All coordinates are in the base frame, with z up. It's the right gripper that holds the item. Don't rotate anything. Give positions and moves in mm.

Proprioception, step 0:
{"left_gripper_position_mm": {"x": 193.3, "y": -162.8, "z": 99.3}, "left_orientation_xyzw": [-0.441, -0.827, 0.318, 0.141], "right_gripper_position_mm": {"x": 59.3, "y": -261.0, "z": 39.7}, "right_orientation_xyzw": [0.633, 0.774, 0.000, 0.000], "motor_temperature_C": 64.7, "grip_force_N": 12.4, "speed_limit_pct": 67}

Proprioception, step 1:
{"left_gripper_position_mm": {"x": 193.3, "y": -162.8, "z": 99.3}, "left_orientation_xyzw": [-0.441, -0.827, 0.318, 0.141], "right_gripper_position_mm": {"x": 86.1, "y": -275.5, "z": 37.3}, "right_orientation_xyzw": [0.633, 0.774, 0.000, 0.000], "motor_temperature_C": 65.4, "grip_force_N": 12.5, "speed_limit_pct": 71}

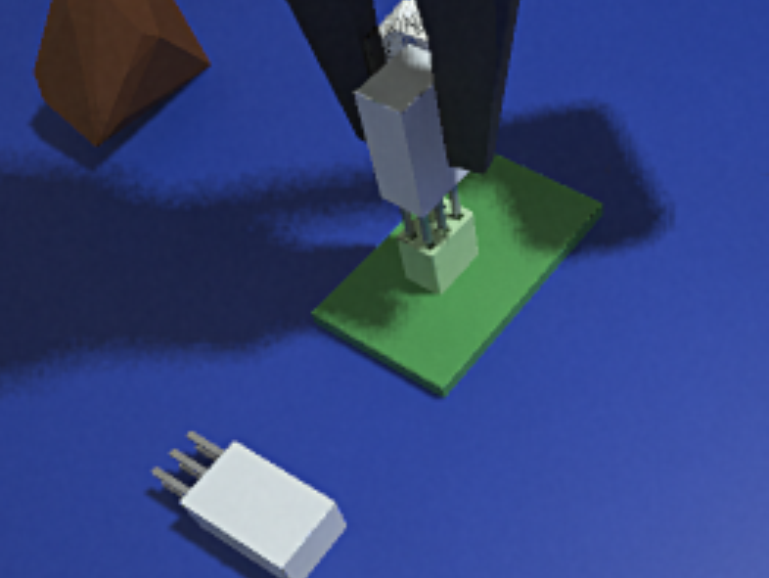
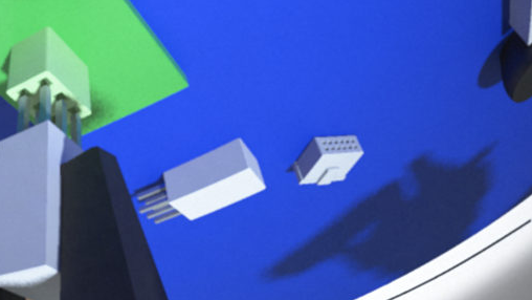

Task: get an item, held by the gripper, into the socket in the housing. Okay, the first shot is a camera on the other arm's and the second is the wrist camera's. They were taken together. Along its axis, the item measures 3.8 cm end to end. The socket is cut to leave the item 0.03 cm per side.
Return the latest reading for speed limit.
71%
